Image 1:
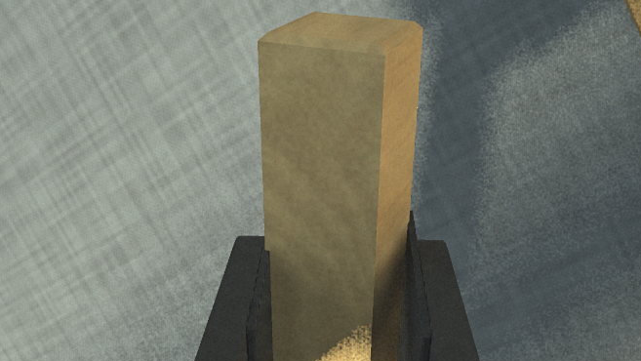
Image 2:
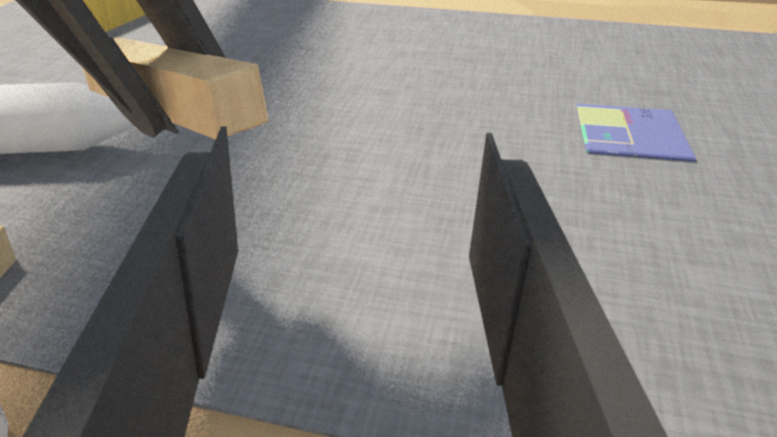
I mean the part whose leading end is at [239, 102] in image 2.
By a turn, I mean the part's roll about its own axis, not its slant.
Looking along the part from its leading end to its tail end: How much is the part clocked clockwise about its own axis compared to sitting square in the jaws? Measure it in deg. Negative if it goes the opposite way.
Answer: 20
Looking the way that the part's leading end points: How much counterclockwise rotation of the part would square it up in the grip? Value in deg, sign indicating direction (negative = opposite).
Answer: -20
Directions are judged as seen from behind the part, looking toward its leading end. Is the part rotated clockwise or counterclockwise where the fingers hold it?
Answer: Counterclockwise
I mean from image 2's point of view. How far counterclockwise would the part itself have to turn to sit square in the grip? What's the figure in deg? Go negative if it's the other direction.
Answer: 20
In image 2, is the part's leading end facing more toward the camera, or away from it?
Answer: Toward
